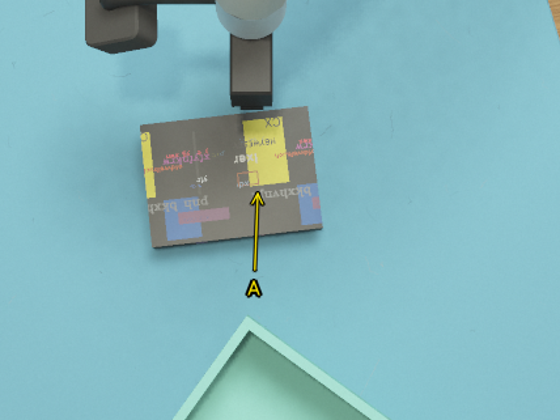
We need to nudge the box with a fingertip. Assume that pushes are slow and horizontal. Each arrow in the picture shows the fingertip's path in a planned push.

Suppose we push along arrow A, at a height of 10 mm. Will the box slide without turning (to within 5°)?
No.
